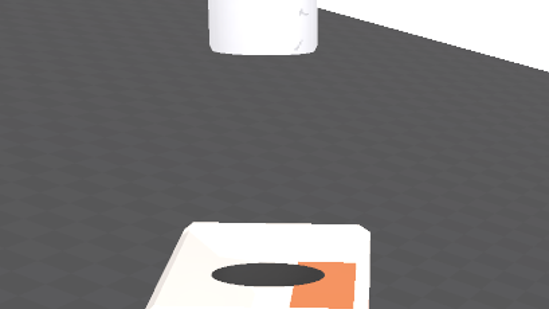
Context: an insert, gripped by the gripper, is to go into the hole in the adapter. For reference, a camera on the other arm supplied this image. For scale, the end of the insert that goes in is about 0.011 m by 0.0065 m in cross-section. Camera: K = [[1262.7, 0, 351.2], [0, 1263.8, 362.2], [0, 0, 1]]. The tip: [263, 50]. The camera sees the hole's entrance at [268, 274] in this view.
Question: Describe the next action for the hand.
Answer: It's lined up and straight, so guide it straight in.
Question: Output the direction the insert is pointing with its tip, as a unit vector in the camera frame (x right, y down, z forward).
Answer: [-0.01, 0.92, 0.39]
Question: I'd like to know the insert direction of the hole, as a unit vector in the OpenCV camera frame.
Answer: [-0.01, 0.92, 0.39]
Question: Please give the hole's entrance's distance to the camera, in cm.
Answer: 14.0 cm
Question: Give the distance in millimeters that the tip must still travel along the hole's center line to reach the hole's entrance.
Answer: 24.4 mm
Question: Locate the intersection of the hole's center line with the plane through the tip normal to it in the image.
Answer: [263, 49]
